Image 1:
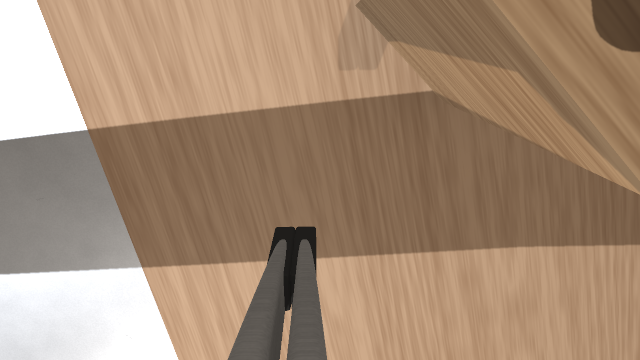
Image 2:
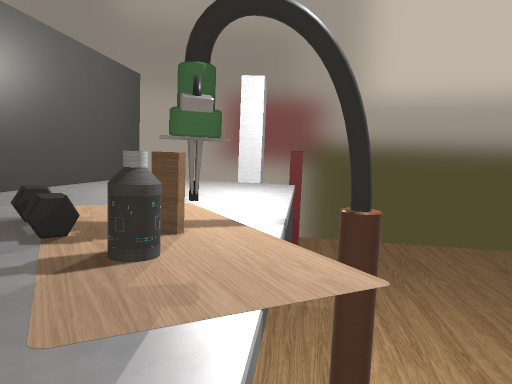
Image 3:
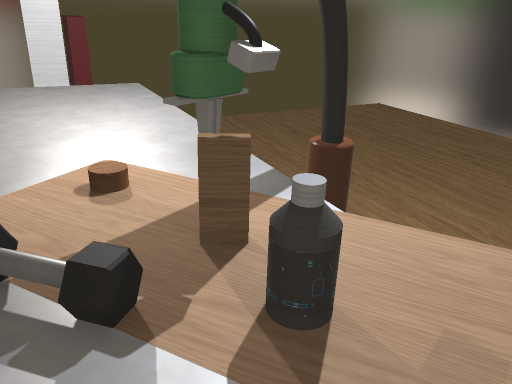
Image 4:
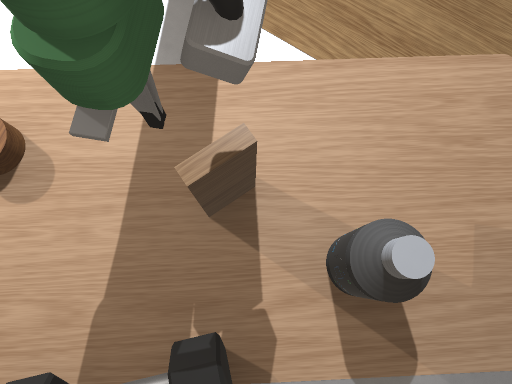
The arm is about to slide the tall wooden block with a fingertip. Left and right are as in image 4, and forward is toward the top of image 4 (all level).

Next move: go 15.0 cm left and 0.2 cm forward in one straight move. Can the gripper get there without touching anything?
Yes.
